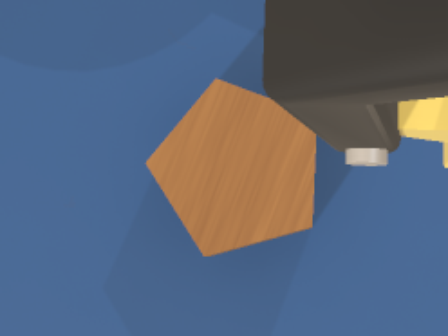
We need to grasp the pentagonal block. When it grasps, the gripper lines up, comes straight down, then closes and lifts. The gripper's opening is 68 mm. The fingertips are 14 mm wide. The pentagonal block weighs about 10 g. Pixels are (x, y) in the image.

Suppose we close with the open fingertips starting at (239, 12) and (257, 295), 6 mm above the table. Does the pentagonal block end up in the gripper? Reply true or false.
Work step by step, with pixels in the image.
Way in: clear.
The fingers overlap it by 10 mm from their tips.
Width at the pads: 38 mm
Once gripped, the pads press on it about 5° from head-on.
Weight: about 10 g
Center of mass: (241, 170), 2 mm horizontally from the middle of where it's gripped
The pads can hold that.
Answer: true
